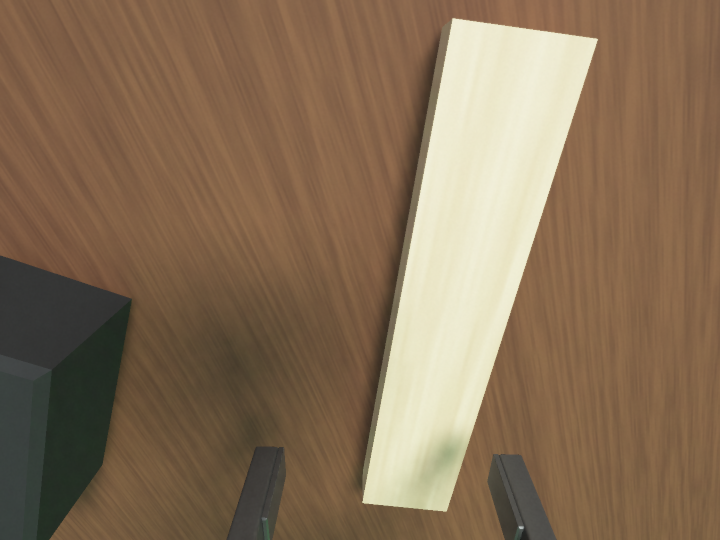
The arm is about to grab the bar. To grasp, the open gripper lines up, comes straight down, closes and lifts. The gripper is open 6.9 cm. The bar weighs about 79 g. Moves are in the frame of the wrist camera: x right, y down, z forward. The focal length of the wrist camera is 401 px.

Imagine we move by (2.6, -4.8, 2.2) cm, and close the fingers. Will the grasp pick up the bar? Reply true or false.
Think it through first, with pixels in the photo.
Open fingertips: (361, 311) and (537, 316)
Their height above the table: 0.6 cm
Way in: clear.
The fingers overlap it by 1.1 cm from their tips.
Width at the pads: 4.0 cm
Once gripped, the pads press on it about 5° from head-on.
Weight: about 79 g
Center of mass: (444, 320), 0.2 cm horizontally from the middle of where it's gripped
The pads can hold that.
Answer: true

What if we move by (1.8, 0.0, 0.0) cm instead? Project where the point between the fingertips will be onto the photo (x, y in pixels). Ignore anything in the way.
(441, 463)

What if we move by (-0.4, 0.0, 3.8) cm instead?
(373, 421)
